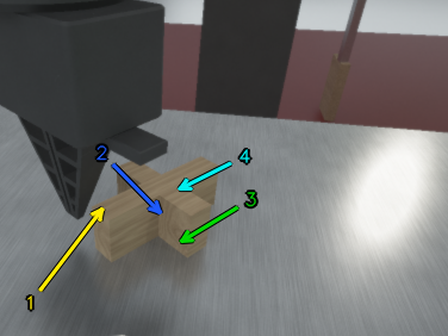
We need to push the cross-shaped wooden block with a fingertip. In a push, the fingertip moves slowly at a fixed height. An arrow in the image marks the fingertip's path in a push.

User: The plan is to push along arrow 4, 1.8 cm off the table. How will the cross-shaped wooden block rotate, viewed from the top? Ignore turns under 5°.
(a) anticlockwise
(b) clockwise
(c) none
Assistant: c
